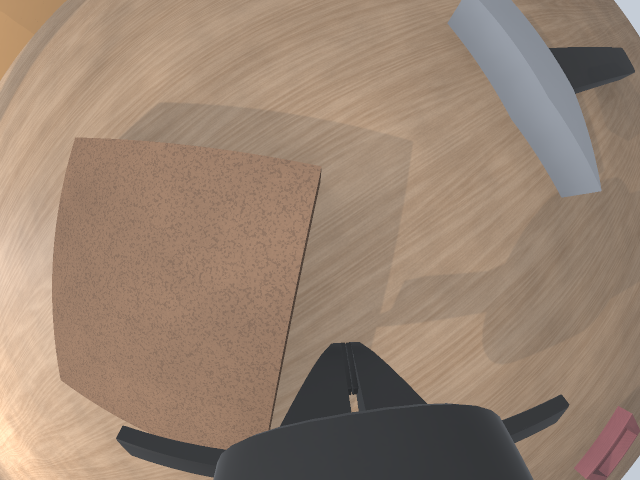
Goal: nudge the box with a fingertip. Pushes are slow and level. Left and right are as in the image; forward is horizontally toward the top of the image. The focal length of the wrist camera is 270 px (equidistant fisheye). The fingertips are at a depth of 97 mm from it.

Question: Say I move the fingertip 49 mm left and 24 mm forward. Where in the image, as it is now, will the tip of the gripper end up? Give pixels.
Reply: (216, 283)

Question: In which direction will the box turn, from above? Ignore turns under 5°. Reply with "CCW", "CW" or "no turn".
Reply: CCW

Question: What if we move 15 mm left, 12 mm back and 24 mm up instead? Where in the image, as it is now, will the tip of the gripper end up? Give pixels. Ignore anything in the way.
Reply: (304, 409)

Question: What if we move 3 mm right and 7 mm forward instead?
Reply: (354, 329)

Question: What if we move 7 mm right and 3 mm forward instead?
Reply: (362, 338)

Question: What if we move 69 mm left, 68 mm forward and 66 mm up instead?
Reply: (43, 107)
